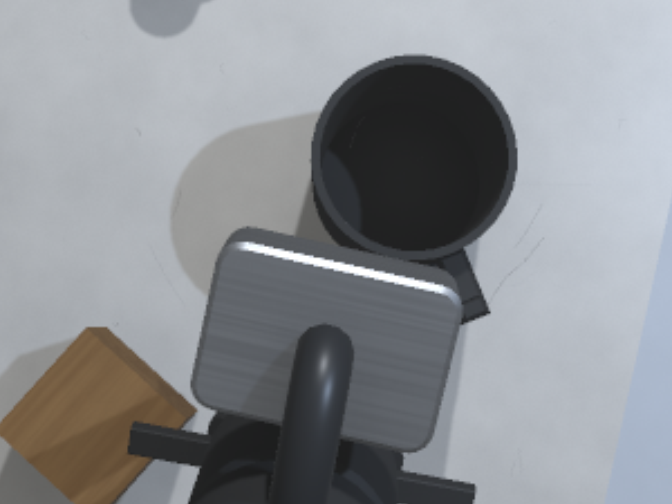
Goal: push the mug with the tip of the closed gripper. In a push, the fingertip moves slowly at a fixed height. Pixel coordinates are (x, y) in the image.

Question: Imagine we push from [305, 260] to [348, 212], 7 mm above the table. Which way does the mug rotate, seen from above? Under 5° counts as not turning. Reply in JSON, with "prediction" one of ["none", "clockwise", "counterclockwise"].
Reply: {"prediction": "clockwise"}
